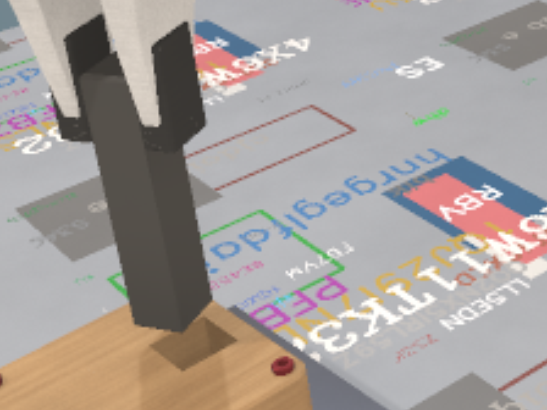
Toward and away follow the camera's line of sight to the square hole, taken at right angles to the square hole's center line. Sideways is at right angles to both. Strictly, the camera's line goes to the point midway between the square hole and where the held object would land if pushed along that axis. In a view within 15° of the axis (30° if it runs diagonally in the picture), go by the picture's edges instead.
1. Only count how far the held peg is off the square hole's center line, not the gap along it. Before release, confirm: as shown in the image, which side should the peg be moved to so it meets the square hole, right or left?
Right

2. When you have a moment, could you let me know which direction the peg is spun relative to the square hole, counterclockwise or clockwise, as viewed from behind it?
Counterclockwise

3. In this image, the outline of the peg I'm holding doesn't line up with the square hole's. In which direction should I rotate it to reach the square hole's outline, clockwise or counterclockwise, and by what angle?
Clockwise, 26.5°.

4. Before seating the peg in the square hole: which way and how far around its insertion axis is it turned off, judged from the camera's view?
counterclockwise 26.5°

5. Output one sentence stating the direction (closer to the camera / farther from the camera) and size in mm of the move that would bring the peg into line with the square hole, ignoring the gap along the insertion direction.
Move it 6.4 mm closer to the camera.

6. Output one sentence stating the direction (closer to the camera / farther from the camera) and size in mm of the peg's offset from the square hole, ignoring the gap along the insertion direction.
The peg is 6.4 mm farther from the camera.

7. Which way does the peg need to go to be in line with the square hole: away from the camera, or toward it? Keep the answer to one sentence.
It needs to go toward the camera.
